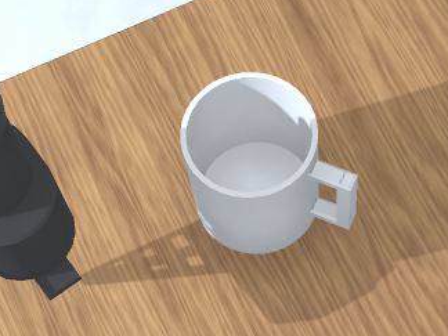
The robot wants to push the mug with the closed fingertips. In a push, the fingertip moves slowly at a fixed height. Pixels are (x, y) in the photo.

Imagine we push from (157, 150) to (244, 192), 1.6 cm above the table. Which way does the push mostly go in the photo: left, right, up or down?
right

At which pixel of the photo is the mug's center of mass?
(262, 174)

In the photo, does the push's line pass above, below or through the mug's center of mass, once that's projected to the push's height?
Below it

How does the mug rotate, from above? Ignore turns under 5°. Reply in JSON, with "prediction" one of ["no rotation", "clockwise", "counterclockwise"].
{"prediction": "counterclockwise"}
